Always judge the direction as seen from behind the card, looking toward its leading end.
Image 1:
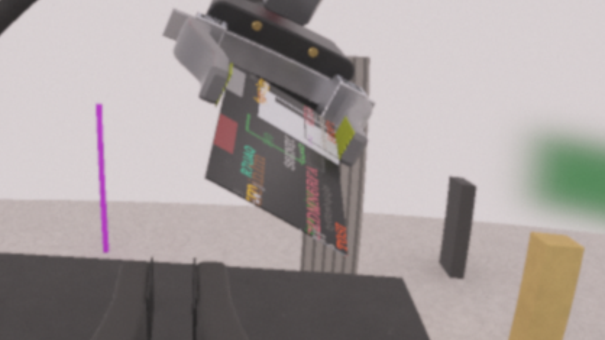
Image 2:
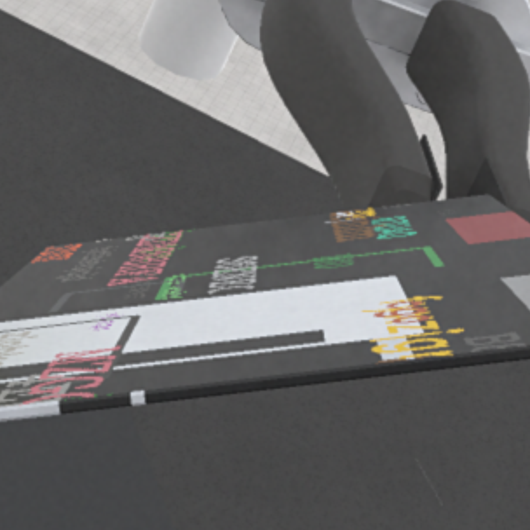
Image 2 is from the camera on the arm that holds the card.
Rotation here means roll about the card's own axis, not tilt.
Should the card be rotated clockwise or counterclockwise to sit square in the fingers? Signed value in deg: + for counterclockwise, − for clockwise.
-6.8
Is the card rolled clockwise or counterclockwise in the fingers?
counterclockwise
